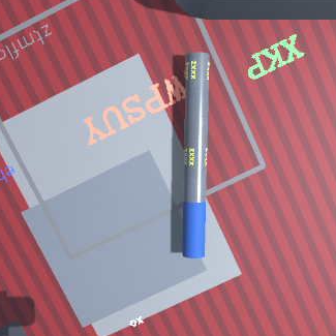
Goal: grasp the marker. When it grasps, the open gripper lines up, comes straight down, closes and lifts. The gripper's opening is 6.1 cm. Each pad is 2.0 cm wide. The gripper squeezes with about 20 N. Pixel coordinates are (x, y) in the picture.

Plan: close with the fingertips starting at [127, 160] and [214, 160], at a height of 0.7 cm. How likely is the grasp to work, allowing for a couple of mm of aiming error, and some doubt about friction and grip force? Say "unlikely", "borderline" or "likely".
likely
